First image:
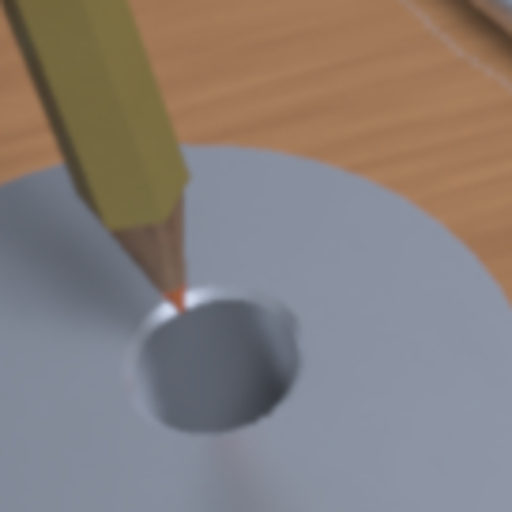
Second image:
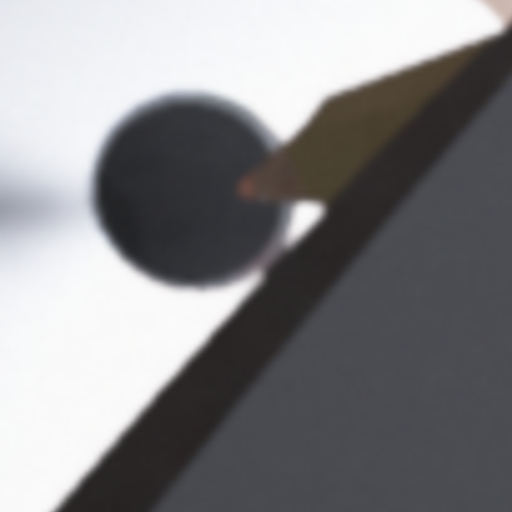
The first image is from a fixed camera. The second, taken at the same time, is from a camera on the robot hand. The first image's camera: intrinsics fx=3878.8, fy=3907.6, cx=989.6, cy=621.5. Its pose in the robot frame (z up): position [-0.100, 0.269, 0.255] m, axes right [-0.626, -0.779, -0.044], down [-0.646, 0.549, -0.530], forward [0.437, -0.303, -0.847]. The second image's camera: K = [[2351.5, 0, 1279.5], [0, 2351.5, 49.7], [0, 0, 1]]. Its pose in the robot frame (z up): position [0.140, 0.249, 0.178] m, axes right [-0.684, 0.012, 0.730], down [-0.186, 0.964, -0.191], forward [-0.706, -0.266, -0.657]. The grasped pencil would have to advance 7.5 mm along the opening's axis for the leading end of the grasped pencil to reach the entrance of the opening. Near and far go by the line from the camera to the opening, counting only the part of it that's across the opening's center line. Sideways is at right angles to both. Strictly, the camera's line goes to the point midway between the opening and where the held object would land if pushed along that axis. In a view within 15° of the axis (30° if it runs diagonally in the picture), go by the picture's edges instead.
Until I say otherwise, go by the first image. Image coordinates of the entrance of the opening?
x=214, y=360
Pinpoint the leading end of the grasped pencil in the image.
x=180, y=308
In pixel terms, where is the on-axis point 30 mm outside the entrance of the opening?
x=121, y=102
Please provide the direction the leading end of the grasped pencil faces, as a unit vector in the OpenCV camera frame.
[0.05, 0.53, 0.85]
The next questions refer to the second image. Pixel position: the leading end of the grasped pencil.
x=245, y=190
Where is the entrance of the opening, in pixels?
x=197, y=190
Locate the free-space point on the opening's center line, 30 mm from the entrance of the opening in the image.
x=416, y=112
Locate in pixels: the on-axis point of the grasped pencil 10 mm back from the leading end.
x=316, y=166
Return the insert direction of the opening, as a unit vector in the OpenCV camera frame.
[-0.73, 0.19, 0.66]
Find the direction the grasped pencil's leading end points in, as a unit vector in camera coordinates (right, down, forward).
[-0.73, 0.18, 0.66]
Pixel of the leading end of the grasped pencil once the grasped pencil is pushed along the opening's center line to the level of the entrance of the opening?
x=195, y=207
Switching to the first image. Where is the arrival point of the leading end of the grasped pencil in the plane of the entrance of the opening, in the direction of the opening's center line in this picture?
x=202, y=368
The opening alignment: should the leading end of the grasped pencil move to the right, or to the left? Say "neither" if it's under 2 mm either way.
neither
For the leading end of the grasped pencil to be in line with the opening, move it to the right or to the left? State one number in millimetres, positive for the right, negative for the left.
1.1
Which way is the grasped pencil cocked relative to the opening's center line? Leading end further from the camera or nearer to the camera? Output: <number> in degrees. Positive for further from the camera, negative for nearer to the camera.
0
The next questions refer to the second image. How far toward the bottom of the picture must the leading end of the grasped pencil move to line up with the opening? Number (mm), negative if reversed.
-1.0
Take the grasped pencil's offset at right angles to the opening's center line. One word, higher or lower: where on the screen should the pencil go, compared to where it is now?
higher
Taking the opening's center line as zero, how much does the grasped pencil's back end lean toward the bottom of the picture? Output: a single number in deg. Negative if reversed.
0
